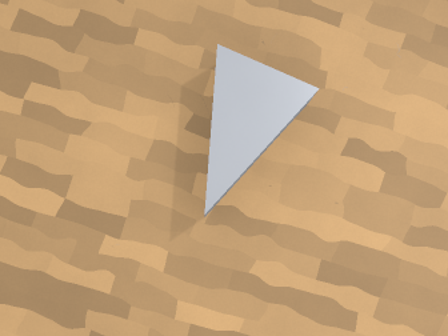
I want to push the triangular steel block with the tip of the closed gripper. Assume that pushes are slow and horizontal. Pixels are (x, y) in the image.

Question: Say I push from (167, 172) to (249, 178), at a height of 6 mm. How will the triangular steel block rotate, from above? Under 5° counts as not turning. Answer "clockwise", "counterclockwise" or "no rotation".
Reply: counterclockwise
